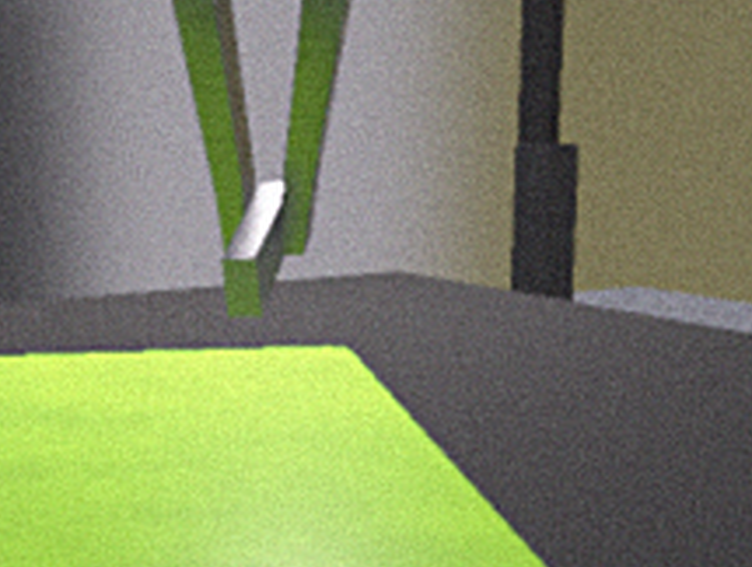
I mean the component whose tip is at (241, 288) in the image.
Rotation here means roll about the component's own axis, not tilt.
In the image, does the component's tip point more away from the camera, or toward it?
Toward
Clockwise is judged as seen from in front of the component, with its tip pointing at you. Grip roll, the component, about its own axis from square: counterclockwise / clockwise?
Counterclockwise
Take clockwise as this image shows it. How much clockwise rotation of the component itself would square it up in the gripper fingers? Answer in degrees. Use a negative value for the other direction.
6
